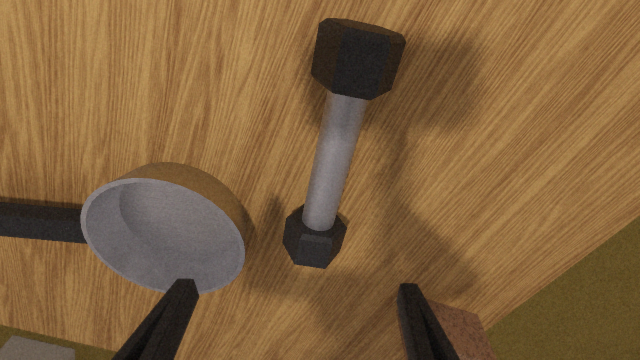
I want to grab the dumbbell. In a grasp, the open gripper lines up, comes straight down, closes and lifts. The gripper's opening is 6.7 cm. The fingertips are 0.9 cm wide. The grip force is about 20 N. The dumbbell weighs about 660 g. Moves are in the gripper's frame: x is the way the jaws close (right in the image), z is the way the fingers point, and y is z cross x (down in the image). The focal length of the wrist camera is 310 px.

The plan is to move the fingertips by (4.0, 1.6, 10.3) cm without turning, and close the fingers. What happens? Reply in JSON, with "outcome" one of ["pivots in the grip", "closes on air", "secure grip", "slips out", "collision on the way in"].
{"outcome": "collision on the way in"}

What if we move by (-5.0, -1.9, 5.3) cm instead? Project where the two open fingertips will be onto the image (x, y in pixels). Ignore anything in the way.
(118, 158) and (267, 160)

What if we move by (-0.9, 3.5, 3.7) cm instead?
(220, 270) and (355, 273)

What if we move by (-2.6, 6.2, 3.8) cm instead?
(200, 301) and (322, 304)
